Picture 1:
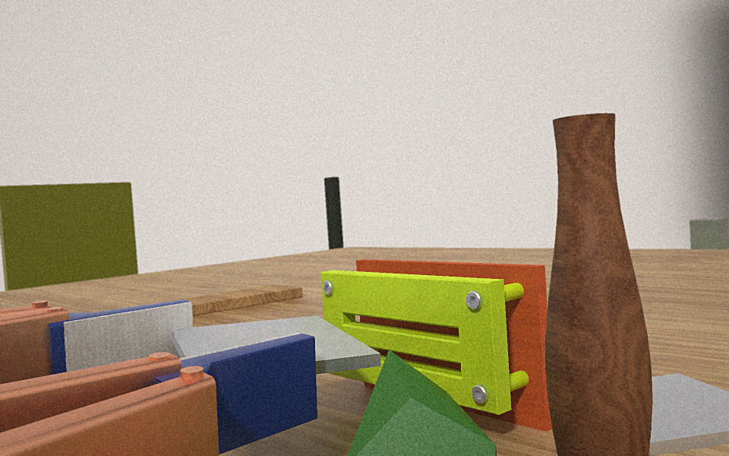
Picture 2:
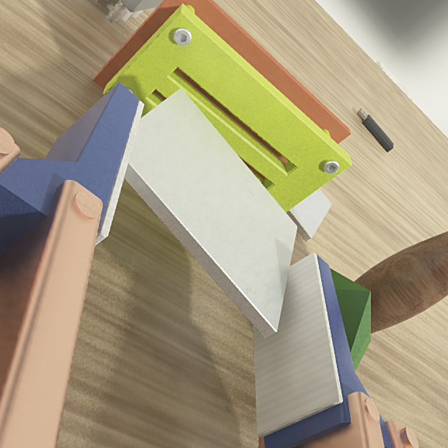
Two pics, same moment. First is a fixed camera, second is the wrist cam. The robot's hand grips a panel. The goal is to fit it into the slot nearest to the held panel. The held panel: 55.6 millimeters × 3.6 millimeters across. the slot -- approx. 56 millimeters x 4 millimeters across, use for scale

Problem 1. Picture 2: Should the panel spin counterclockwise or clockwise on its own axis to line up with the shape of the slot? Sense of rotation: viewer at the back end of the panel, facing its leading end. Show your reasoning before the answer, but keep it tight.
Across its leading end, its midline runs from (177, 91) to (293, 229)
Matched to the slot, that would run from (173, 94) to (297, 226)
So it's rolled about 4° clockwise
So: counterclockwise

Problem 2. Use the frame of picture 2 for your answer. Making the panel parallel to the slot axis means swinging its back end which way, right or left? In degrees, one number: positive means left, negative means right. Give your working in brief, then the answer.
Leading end at (236, 161)
50 mm back along its center line: (190, 242)
If it were straight, that would be at (237, 291)
The difference has a component of 45.4 px left
At about 4.5 px/mm, that's 45.4 / 4.5 = 10.1 mm
Its back end leans asin(10.1 / 50) = 12° that way, so its leading end points right
So: -12

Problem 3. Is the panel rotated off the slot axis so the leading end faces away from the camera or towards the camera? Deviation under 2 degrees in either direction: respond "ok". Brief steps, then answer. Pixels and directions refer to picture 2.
Leading end at (236, 161)
50 mm back along its center line: (190, 242)
If it were straight, that would be at (237, 291)
The difference has a component of 39.7 px towards the camera
At about 3.12 px/mm, that's 39.7 / 3.12 = 12.7 mm
Its back end leans asin(12.7 / 50) = 15° that way, so its leading end points away from the camera
So: away
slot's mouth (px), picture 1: (394, 326)
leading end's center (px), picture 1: (345, 337)
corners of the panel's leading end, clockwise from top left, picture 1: (317, 315), (380, 353), (381, 366), (317, 325)
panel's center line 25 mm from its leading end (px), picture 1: (268, 346)
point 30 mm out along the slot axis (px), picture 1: (323, 343)
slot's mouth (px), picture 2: (235, 124)
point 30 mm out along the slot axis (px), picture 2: (236, 179)
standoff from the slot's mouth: 21.3 mm
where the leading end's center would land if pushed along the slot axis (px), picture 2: (235, 124)
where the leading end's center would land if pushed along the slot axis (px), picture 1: (394, 326)
